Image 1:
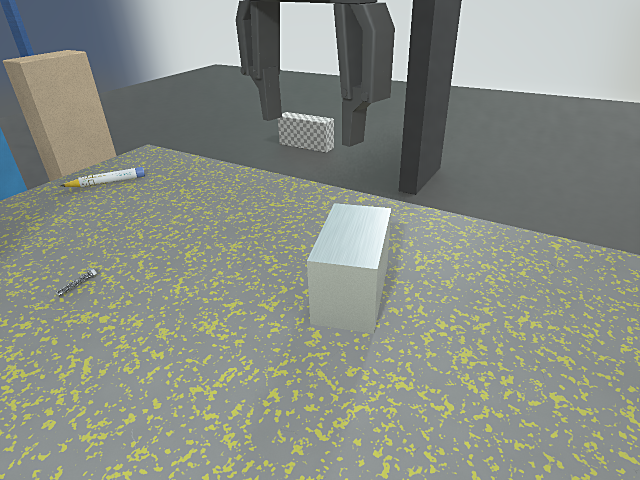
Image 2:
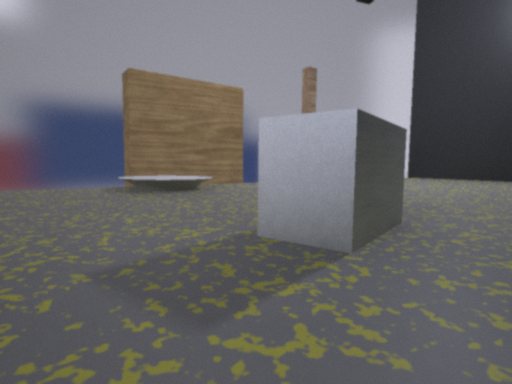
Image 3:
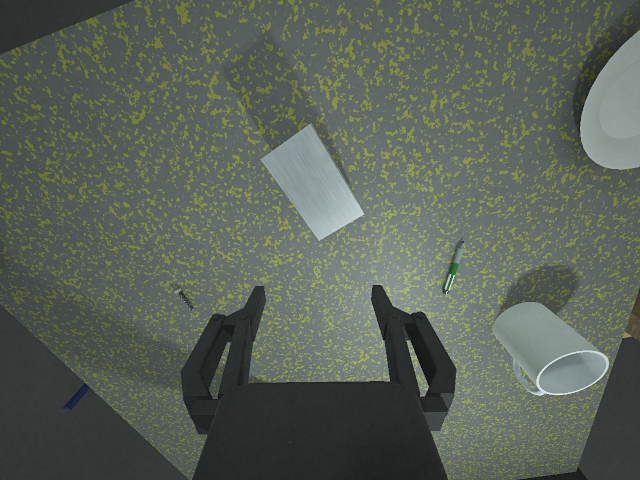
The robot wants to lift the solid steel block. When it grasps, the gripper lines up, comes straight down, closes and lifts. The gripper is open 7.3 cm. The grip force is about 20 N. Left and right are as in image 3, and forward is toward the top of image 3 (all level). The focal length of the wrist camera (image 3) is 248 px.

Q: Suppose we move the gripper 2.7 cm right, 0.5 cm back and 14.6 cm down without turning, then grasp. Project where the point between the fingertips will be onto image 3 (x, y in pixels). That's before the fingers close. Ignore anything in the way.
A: (339, 221)

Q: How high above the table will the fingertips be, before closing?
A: 2.2 cm

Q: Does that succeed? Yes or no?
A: No

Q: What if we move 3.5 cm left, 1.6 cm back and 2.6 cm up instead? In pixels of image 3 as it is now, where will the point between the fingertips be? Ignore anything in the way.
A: (262, 341)

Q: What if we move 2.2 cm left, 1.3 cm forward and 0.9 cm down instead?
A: (286, 271)

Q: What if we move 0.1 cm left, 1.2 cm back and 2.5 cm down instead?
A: (317, 286)

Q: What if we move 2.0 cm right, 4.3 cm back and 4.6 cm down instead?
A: (340, 299)

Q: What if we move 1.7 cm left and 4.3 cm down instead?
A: (298, 261)

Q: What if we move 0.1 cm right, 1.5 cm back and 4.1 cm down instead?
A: (319, 277)

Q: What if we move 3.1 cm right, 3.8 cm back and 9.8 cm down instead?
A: (346, 265)

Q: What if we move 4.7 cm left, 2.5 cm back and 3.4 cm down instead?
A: (263, 292)
